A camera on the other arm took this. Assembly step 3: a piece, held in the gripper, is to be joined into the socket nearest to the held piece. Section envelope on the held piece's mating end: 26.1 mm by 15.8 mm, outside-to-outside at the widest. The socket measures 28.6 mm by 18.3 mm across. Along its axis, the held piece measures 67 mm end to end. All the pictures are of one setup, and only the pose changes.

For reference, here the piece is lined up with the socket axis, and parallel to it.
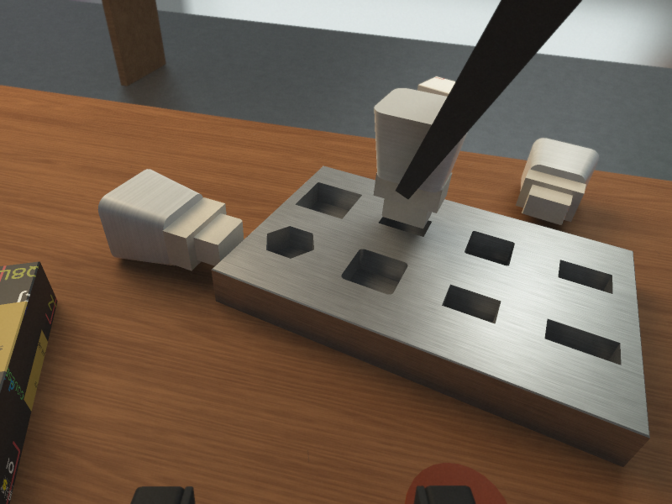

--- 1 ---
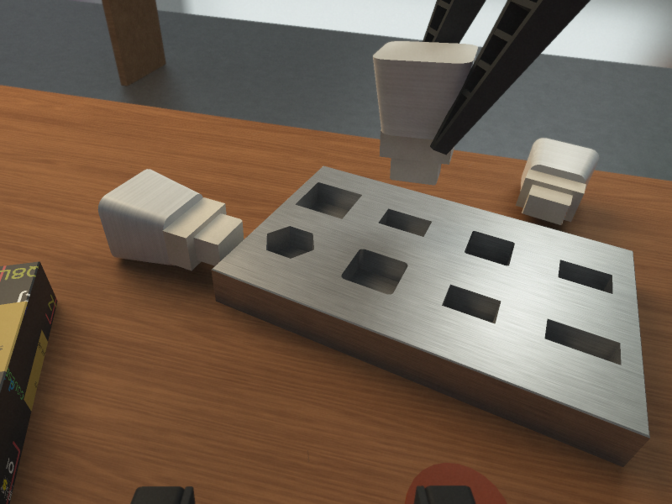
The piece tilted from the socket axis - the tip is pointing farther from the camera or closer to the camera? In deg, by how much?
Closer, 2°

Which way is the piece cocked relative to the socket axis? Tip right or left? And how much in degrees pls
Right, 5°

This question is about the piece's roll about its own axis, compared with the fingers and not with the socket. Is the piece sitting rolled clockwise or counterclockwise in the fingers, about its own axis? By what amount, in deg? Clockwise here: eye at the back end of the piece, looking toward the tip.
Clockwise, 32°
